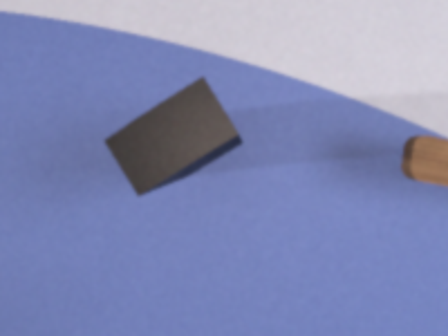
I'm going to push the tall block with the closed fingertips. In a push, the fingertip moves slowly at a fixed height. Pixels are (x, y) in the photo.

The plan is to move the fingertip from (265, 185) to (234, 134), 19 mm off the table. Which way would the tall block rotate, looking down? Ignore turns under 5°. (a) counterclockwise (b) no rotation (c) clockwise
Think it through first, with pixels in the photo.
In the photo, it goes mostly up.
The center of mass is at (193, 141). Projected to the push's height, it's at (202, 143).
The push's line passes right of the center of mass.
Pushing up, right of the center of mass, turns it counterclockwise.
Answer: a
